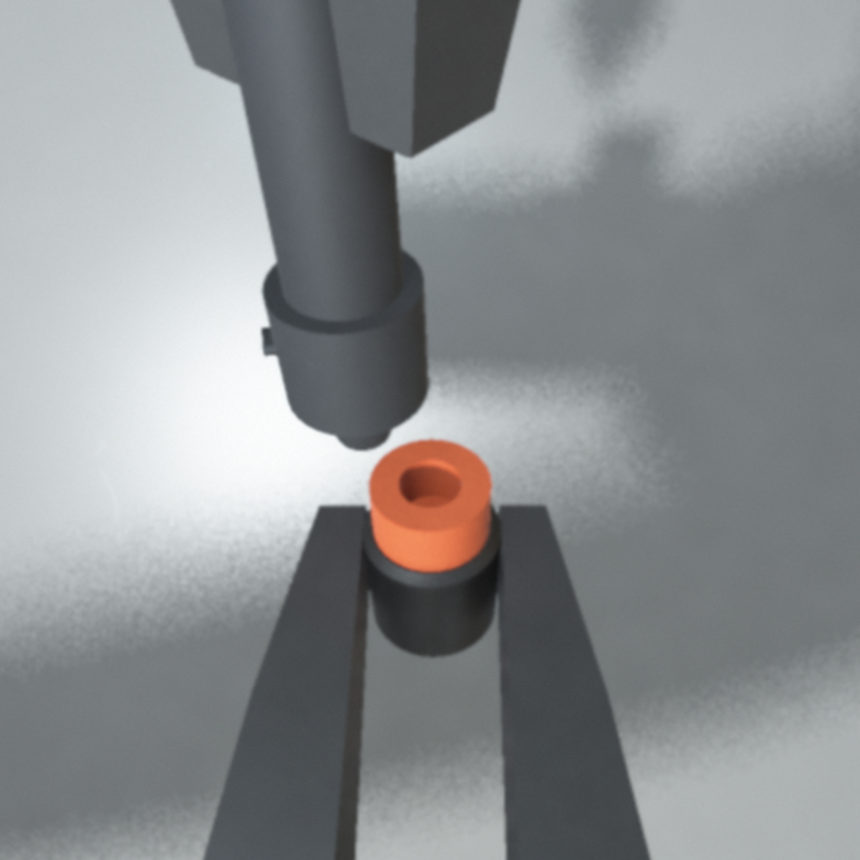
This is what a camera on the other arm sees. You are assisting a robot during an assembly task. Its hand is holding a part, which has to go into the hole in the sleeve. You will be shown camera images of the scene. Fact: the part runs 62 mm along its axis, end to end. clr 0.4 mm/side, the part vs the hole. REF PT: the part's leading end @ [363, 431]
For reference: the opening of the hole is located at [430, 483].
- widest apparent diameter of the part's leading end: 57 px
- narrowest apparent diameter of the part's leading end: 40 px
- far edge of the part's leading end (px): [362, 411]
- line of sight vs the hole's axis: 41.6°

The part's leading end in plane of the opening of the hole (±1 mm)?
no

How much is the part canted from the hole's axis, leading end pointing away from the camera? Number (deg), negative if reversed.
-0.6

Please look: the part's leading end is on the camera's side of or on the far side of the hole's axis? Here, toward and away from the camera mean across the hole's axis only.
far side

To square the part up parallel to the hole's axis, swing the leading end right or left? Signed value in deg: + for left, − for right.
0.6
